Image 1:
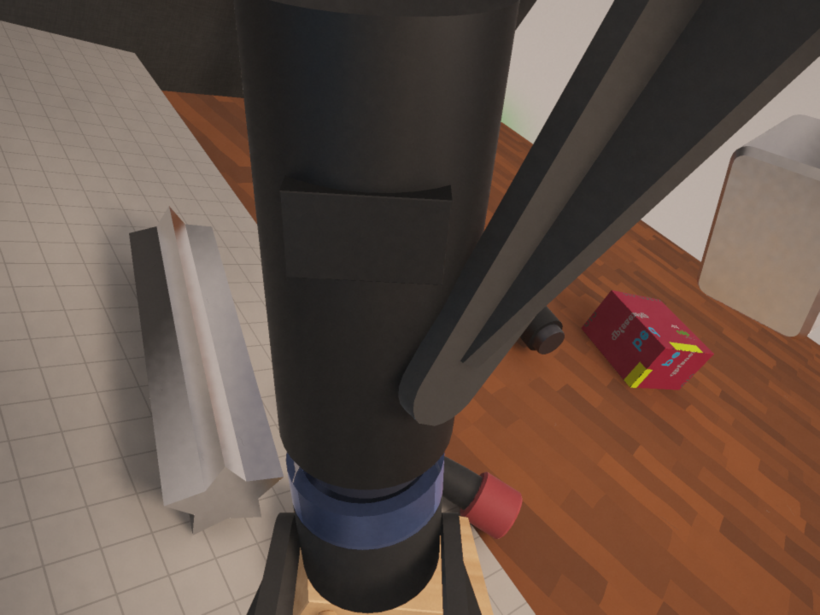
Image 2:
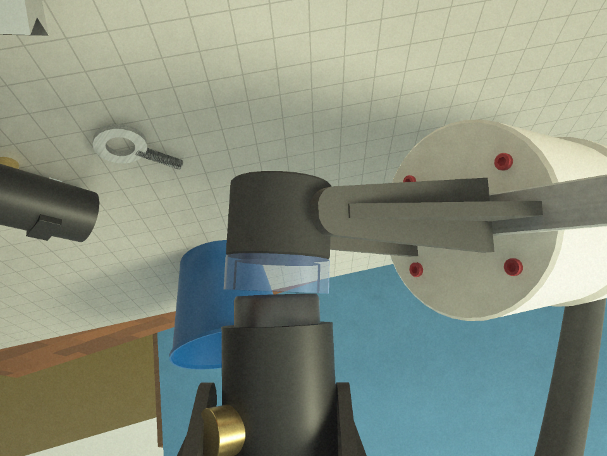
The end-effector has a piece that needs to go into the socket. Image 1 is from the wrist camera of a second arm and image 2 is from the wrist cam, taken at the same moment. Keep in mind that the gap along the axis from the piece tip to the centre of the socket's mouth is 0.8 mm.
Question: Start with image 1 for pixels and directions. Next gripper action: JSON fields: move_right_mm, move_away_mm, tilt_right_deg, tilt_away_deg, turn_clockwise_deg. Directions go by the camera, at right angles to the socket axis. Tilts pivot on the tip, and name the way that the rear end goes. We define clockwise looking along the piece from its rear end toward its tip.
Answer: {"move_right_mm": -0.1, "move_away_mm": 0.1, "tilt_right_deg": -3, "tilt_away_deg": 3, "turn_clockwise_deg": 0}
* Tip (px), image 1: [366, 445]
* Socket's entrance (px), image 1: [365, 449]
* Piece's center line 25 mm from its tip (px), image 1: [369, 308]
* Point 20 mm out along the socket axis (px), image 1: [359, 340]
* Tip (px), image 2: [276, 295]
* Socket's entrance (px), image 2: [276, 291]
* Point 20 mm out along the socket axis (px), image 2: [271, 387]
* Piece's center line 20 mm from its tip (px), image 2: [279, 391]
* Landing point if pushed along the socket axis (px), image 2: [276, 291]
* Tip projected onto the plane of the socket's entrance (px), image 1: [366, 449]
